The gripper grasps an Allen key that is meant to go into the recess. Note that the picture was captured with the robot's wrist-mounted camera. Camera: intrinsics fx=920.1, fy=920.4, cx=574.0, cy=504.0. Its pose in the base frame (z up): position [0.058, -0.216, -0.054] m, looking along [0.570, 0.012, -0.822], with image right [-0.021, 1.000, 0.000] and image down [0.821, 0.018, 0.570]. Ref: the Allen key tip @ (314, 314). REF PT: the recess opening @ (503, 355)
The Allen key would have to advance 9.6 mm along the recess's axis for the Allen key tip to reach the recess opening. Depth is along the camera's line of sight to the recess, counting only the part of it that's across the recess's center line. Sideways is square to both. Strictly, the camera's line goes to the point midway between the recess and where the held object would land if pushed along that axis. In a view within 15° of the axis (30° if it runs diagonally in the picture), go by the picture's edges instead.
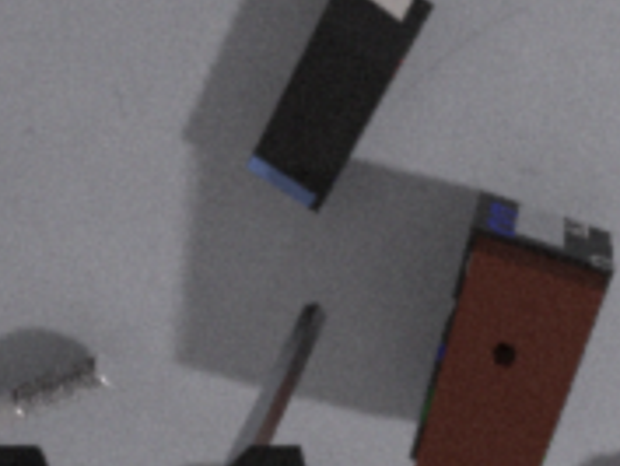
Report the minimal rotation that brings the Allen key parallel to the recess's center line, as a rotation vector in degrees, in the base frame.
[2, 0, 0]
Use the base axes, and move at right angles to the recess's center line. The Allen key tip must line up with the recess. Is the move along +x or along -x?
+x
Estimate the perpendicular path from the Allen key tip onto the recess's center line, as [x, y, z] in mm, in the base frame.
[11.6, 32.1, 0.0]
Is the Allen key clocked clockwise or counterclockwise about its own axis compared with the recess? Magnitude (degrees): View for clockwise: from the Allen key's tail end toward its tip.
Unclear from this view: somewhere between 12° counterclockwise and 48° counterclockwise. I'd look again from closer, or from another side.
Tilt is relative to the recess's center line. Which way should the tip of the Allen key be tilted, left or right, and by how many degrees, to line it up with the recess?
Right, 2 degrees
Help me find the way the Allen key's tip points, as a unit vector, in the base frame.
[-0.01, -0.04, -1.00]
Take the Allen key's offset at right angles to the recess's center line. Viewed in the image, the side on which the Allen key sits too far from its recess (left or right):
Left
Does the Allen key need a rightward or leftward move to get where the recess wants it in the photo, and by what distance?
Rightward, 34 mm
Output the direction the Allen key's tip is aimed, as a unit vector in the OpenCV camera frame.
[-0.04, -0.58, 0.82]
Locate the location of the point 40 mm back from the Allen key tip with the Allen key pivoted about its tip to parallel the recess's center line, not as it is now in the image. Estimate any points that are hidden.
(247, 430)
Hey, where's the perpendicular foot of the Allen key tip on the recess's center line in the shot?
(500, 378)
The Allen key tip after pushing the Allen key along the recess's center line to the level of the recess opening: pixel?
(326, 293)
